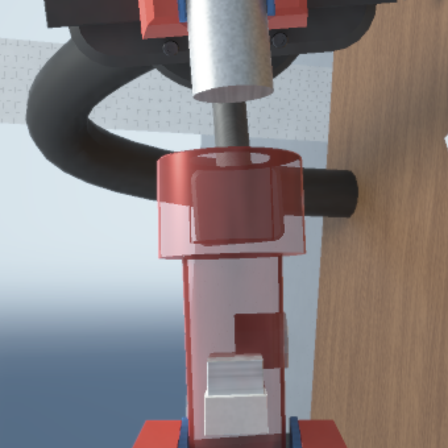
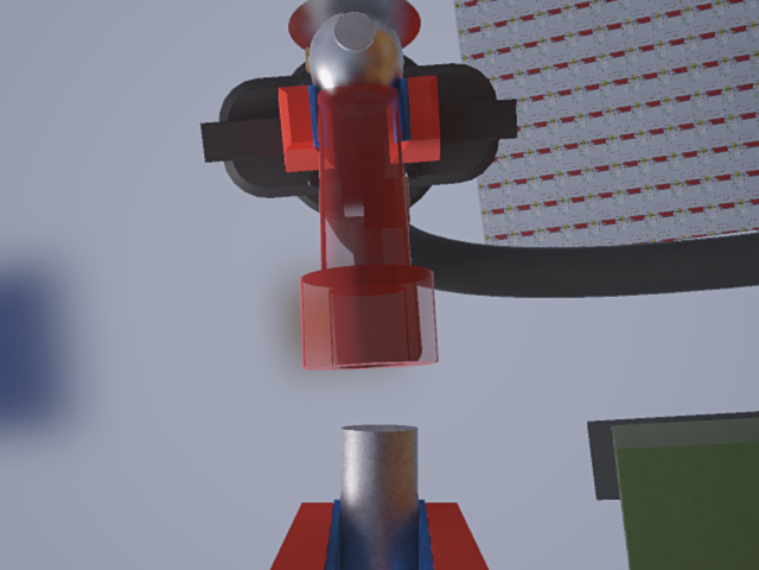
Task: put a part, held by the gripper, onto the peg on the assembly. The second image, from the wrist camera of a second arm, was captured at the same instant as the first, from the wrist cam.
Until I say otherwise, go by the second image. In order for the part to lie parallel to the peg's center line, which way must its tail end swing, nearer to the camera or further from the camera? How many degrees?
nearer, 3 deg
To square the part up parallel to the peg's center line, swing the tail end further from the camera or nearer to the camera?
nearer
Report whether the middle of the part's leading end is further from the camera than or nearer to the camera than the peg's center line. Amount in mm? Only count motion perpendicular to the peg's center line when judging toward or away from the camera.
nearer, 1 mm
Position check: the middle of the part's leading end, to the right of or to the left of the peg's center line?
left
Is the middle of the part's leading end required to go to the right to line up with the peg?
yes
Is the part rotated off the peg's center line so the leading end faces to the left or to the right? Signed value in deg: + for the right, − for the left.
3
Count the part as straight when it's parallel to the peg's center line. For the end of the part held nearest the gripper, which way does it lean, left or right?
left
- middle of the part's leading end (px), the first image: (229, 159)
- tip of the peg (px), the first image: (233, 94)
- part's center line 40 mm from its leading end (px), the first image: (236, 403)
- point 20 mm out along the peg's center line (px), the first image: (243, 211)
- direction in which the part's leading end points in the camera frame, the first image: [-0.03, -0.99, 0.15]
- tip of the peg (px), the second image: (379, 427)
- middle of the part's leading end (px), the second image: (371, 366)
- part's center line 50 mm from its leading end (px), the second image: (358, 105)
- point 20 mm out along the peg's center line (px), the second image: (379, 316)
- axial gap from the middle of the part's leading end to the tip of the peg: 11 mm
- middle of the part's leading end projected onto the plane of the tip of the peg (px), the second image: (370, 428)
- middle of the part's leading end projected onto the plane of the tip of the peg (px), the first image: (224, 96)
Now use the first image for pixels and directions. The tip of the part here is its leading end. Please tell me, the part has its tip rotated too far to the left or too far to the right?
Too far to the right.
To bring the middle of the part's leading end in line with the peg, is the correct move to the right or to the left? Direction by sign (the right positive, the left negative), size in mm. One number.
2
